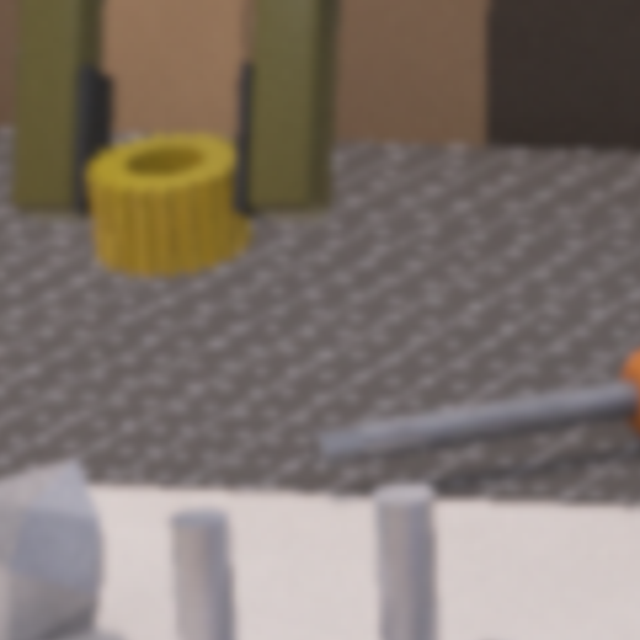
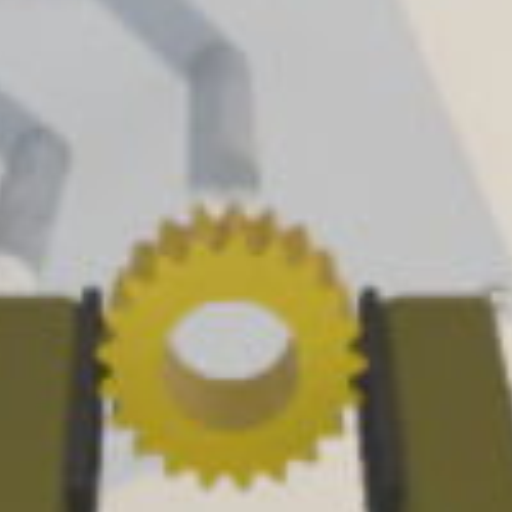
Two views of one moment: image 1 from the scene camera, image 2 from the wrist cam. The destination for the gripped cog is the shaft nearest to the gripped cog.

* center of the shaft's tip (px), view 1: (199, 516)
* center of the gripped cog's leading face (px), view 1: (174, 246)
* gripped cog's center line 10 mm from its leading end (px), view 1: (168, 186)
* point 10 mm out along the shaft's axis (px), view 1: (195, 457)
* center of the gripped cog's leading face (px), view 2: (229, 320)
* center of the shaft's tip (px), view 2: (223, 184)
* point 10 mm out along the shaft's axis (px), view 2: (224, 213)
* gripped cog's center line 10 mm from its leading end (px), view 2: (230, 353)
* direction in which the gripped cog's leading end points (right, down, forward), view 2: [0.01, -0.26, 0.97]
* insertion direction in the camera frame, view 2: [0.00, -0.40, 0.91]
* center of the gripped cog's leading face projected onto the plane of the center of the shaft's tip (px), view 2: (223, 165)
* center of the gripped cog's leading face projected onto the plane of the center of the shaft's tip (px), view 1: (194, 522)

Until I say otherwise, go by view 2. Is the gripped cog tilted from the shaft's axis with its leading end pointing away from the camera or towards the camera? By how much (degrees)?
9° away

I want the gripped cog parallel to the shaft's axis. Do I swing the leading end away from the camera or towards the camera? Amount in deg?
9° towards

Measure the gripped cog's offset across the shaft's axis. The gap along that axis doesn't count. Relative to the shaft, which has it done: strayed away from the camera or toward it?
toward

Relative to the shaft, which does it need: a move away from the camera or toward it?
away

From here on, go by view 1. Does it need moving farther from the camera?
Yes.

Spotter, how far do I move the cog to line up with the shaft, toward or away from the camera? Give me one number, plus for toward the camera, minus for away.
-2.5 mm

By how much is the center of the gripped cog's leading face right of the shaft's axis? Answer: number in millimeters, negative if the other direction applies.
-0.8

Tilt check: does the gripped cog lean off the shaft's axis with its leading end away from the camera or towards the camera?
away
